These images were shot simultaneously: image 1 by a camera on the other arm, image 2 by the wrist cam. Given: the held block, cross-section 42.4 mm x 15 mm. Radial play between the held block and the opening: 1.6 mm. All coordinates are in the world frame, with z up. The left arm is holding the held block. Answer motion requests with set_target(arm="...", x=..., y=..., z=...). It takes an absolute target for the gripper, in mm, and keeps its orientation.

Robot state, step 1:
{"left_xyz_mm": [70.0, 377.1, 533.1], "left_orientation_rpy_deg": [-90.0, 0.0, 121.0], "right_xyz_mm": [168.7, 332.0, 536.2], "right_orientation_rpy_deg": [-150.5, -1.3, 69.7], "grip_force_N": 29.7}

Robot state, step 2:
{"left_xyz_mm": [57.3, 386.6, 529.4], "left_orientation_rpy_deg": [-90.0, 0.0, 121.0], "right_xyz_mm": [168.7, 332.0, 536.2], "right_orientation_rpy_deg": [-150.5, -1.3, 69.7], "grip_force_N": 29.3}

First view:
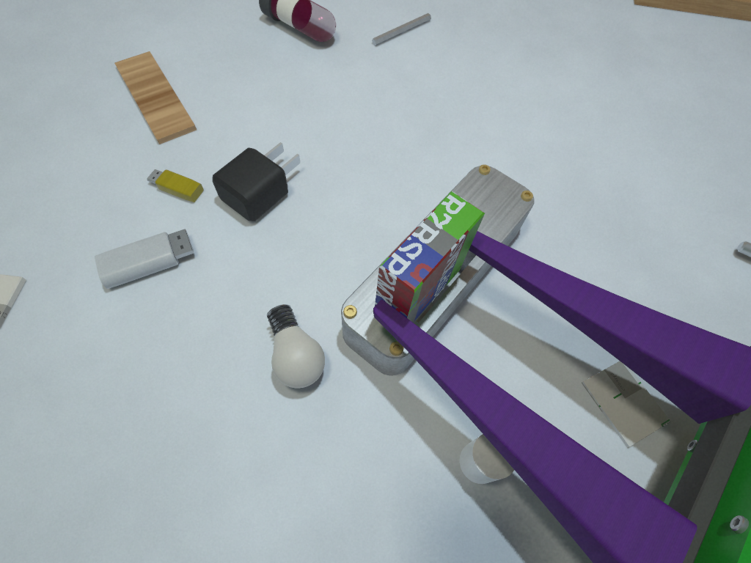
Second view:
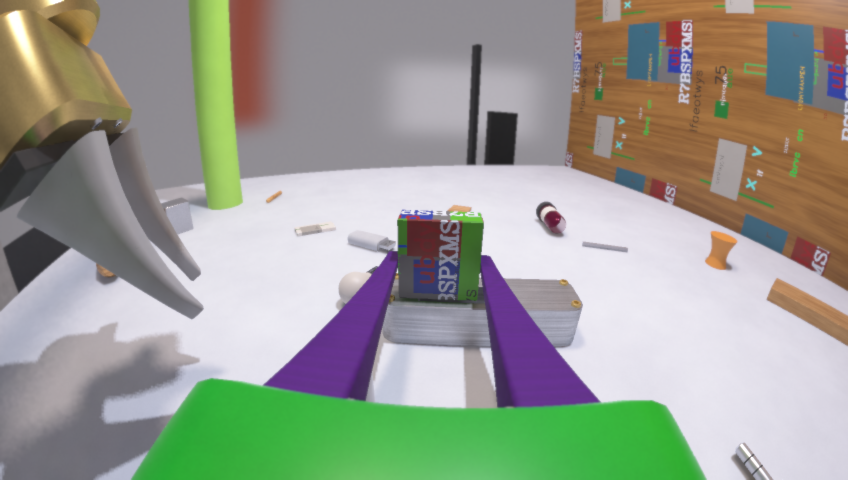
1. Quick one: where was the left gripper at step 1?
[70.0, 377.1, 533.1]
